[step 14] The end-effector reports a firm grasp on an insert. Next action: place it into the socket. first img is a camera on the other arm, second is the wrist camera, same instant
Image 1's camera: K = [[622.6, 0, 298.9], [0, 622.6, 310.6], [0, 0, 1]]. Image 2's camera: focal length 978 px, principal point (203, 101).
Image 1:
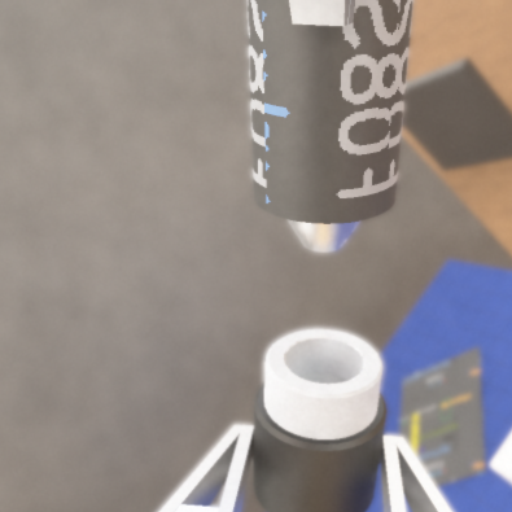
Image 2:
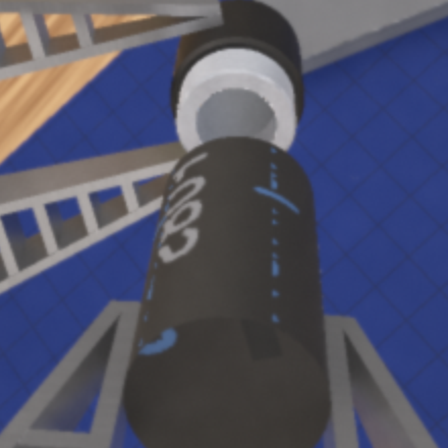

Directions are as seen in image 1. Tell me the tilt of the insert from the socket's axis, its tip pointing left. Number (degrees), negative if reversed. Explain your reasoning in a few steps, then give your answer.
Tip at (322, 243)
20 mm back along its center line: (327, 74)
If it were straight, that would be at (335, 74)
The difference has a component of 7.7 px left
At about 9.28 px/mm, that's 7.7 / 9.28 = 0.8 mm
Its tail end leans asin(0.8 / 20) = 2° that way, so its tip points right
=> -2

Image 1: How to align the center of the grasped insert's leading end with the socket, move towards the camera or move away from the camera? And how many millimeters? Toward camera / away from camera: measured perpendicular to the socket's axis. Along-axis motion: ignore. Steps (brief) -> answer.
Image 1: tip at (322, 243), socket at (324, 358)
Image 2: tip at (240, 177), socket at (236, 125)
Let g be the gap along the axis, d the offset away from image 1's camera, and s the offset to the right in image 1
s ≈ -1.4 mm
In image 1 it looks 14.2 mm out along the axis: 0.82 g + 0.58 d + 0.01 s = 14.2
In image 2 it looks 0.7 mm across the axis (right is positive): 0.97 d + 0.24 s = 0.7
Solving: g = 16.6 mm, d = 1.1 mm
=> Towards, 1.1 mm

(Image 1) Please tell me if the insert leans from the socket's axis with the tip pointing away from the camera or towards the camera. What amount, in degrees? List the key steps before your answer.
Tip at (322, 243)
20 mm back along its center line: (327, 74)
If it were straight, that would be at (335, 74)
The difference has a component of 0.2 px towards the camera
At about 1.74 px/mm, that's 0.2 / 1.74 = 0.1 mm
Its tail end leans asin(0.1 / 20) = 0° that way
=> 0°
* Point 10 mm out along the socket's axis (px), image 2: (234, 161)
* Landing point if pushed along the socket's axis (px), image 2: (241, 114)
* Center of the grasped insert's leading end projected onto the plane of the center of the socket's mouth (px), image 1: (314, 353)

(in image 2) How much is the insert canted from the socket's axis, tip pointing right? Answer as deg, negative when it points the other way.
1

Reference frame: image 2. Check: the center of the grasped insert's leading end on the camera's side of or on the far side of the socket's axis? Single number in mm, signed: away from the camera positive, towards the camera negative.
-1.6
